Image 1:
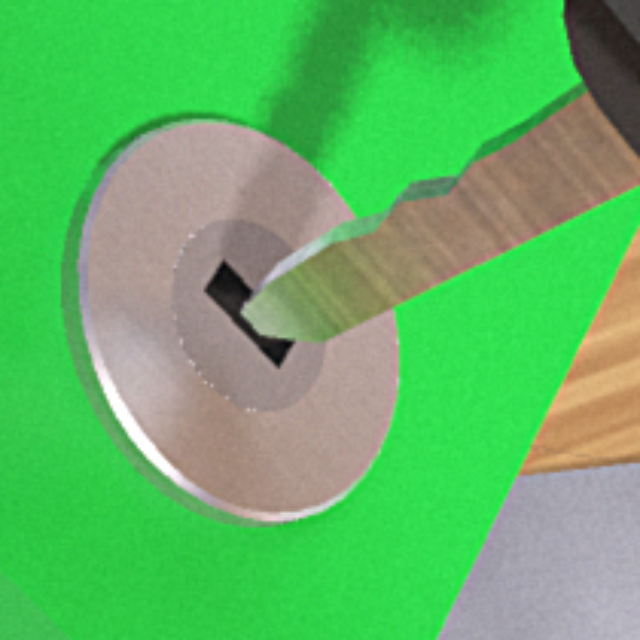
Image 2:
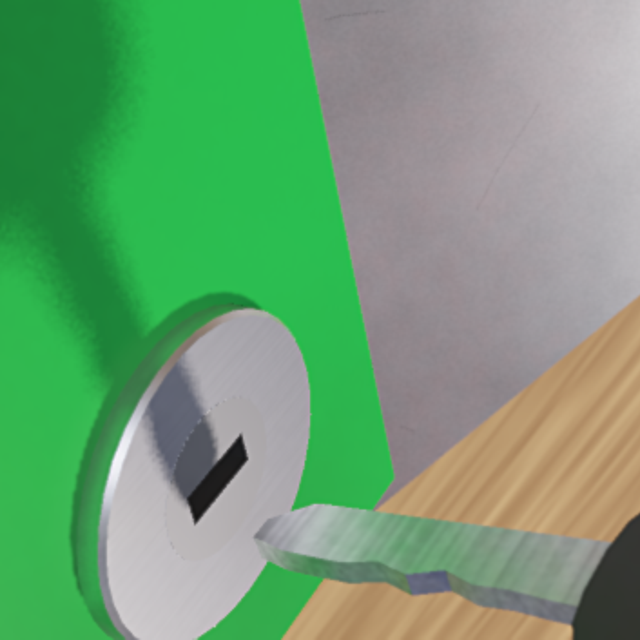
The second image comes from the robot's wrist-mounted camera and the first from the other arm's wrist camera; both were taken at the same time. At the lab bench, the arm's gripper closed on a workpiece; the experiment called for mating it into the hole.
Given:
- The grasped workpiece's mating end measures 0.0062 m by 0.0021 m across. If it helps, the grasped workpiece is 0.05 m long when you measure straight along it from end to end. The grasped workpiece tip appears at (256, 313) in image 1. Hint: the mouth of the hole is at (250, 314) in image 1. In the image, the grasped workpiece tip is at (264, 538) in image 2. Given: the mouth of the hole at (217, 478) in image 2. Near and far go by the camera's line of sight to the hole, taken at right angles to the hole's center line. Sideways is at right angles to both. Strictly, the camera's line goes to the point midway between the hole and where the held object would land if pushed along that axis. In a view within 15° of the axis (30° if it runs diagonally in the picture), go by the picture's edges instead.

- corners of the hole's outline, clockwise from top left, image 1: (223, 258), (297, 337), (278, 370), (202, 290)
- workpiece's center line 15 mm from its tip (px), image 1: (447, 214)
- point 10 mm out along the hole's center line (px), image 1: (360, 269)
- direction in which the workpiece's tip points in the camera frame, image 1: [-0.68, 0.38, 0.62]
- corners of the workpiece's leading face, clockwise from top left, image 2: (267, 519), (275, 539), (261, 557), (253, 536)
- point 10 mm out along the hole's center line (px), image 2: (335, 509)
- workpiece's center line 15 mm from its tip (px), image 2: (439, 563)
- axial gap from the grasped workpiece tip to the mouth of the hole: 0.0044 m
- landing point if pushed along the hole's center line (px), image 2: (214, 524)
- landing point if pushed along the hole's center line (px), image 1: (210, 332)
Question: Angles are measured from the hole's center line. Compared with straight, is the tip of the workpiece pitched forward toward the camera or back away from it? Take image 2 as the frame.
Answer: The tip is pitched back away from the camera.
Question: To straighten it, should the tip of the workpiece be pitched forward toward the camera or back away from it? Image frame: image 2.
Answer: The tip should be pitched forward toward the camera.
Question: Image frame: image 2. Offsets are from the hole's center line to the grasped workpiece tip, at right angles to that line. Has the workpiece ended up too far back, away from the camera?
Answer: Yes
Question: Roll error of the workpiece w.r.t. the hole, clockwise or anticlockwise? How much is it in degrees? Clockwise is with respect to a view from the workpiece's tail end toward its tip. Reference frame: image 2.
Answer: clockwise, 2 degrees
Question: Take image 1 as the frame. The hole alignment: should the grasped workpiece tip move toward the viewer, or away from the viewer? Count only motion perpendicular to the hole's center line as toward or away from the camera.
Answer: away
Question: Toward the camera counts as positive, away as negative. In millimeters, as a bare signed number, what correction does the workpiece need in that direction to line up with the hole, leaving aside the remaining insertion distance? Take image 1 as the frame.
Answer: -3.6
